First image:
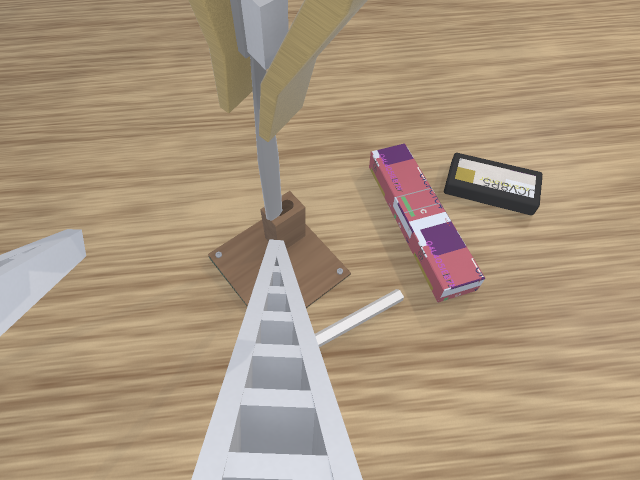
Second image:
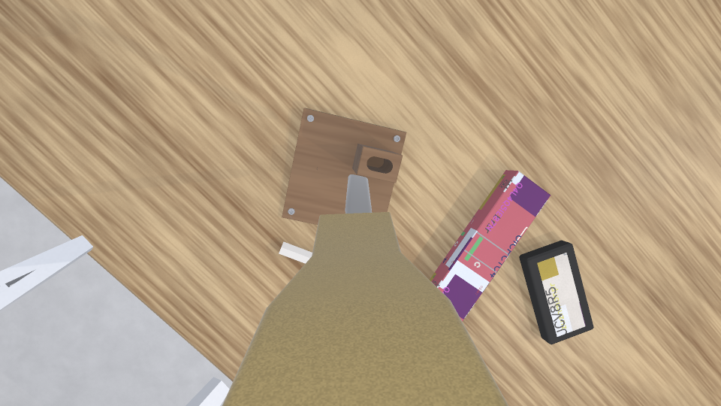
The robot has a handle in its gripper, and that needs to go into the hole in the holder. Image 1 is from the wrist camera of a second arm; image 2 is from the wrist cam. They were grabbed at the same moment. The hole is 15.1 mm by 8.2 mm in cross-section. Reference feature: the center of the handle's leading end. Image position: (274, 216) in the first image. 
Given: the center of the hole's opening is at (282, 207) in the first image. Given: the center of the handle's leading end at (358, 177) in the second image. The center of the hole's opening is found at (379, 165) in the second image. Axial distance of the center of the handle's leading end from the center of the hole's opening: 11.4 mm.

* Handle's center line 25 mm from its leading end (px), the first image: (272, 196)
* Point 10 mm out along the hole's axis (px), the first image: (282, 198)
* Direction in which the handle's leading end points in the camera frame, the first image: [-0.05, 0.38, 0.92]
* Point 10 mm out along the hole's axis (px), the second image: (382, 166)
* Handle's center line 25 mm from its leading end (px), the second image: (358, 188)
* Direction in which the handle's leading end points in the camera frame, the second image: [-0.01, -0.28, 0.96]
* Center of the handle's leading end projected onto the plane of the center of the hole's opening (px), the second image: (356, 175)
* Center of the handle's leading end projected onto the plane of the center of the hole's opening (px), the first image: (275, 226)

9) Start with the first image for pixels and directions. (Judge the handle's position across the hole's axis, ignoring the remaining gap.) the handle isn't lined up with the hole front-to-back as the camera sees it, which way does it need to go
back, away from the camera

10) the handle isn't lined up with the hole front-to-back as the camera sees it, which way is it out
forward, toward the camera

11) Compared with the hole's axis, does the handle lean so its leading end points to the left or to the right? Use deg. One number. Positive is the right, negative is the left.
-1

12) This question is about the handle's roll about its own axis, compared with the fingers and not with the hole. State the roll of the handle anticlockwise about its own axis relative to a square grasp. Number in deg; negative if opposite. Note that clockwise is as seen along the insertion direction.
-14

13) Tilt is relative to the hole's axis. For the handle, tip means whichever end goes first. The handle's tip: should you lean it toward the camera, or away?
toward

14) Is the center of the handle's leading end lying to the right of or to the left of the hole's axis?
Left

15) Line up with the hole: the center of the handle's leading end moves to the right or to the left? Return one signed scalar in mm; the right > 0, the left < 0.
5.6
